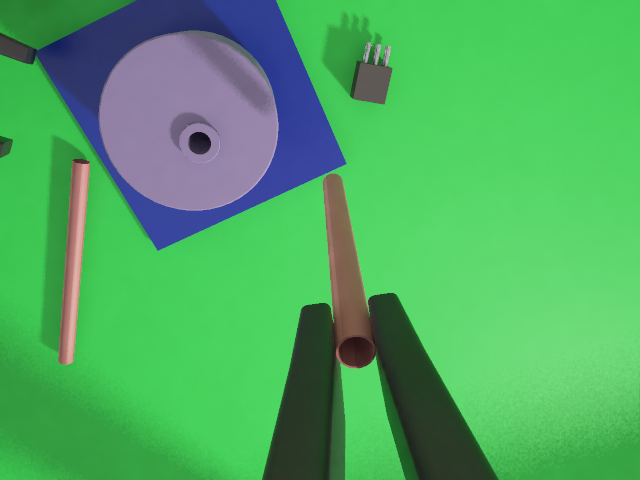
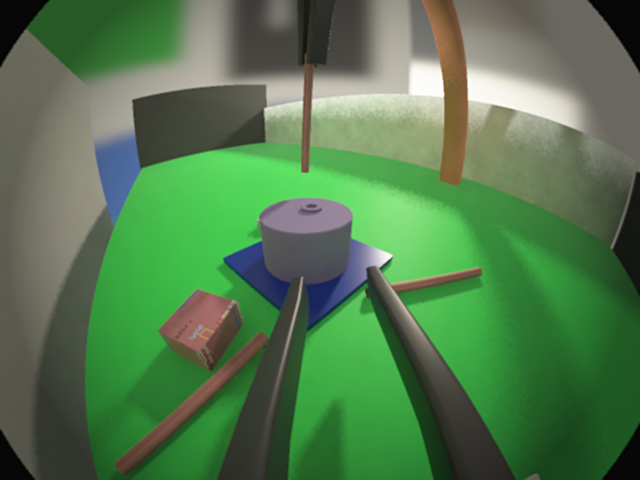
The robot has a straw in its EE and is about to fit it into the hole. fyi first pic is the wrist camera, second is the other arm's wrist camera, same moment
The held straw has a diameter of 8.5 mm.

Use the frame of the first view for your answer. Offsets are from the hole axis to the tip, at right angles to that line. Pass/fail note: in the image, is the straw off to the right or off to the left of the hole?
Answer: Off to the right
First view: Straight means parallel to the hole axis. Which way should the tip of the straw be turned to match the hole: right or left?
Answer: Left
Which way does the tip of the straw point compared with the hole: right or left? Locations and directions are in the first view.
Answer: Right
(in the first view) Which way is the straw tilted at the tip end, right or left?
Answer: Right
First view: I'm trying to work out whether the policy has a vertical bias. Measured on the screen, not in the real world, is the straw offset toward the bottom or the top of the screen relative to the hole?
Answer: Bottom
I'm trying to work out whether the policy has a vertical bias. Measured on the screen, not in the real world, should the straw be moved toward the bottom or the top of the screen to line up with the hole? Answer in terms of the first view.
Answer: Top
